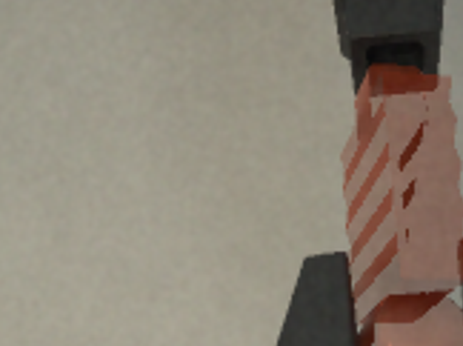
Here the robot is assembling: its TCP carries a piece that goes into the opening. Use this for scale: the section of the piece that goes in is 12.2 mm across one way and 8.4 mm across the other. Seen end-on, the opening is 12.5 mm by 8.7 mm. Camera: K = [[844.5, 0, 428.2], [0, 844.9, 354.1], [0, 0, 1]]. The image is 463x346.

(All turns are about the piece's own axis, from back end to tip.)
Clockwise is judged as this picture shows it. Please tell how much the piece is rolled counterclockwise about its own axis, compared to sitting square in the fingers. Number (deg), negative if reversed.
-16
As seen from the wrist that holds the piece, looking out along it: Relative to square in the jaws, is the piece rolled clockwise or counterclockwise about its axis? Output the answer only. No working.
Clockwise
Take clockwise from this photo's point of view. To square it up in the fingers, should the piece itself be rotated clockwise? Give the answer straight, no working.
No
